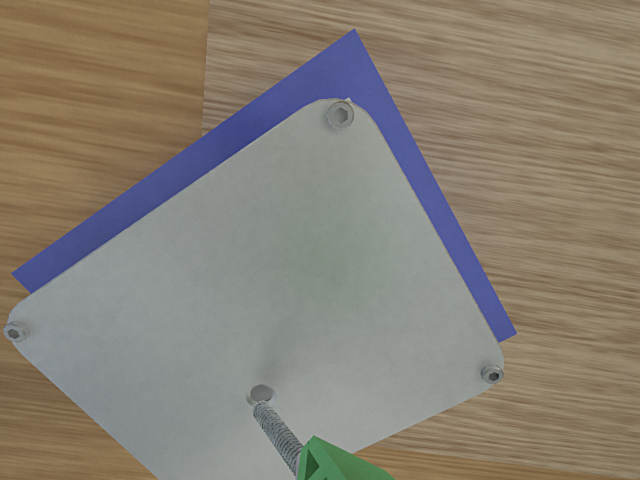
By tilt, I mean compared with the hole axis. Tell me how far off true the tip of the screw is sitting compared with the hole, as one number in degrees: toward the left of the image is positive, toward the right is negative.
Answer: 28.5°

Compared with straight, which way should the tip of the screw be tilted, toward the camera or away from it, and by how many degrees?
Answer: Toward the camera, 18.5°

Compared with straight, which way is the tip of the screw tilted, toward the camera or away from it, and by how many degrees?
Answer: Away from the camera, 18.5°

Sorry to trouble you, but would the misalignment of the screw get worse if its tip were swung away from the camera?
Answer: Yes

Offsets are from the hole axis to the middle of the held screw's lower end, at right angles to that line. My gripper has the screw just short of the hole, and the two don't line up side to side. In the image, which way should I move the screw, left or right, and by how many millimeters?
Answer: Left, 0.6 mm

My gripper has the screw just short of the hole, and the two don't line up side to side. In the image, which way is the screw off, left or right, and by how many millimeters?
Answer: Right, 0.6 mm

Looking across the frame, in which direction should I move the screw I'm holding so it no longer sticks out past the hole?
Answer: To the left.
